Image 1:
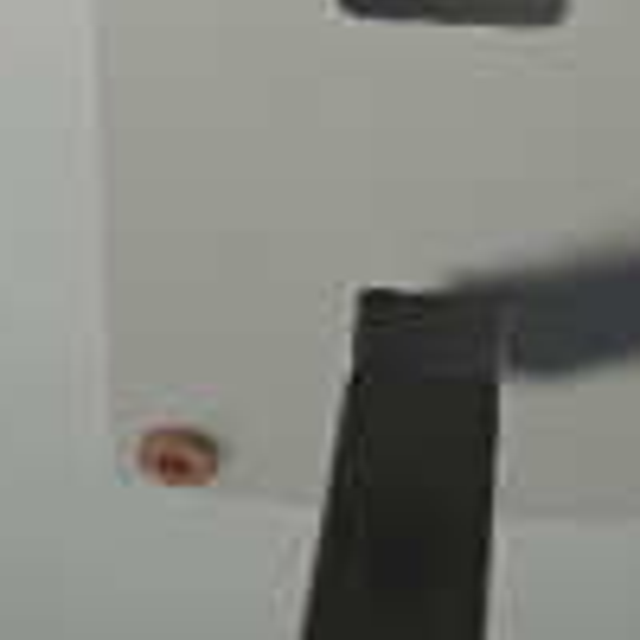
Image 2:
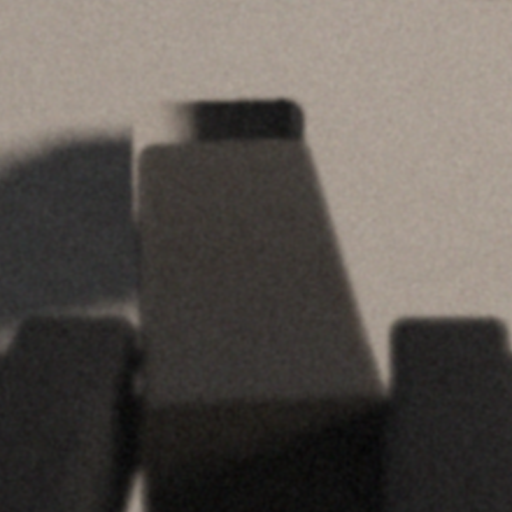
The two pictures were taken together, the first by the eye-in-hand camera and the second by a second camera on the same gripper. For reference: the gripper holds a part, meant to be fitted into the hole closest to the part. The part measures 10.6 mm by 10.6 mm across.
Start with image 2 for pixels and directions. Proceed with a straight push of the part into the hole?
Yes. It's lined up and straight, so slide it straight in.
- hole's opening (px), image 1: (428, 344)
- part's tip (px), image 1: (419, 425)
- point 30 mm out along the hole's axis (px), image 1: (394, 638)
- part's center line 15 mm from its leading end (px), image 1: (402, 575)
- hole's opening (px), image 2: (219, 183)
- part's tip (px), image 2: (226, 225)
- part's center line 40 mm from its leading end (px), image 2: (264, 496)
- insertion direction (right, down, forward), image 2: [-0.12, -0.19, 0.97]
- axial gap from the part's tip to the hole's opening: 0.009 m
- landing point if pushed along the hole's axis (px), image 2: (220, 183)
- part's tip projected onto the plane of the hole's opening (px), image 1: (428, 344)
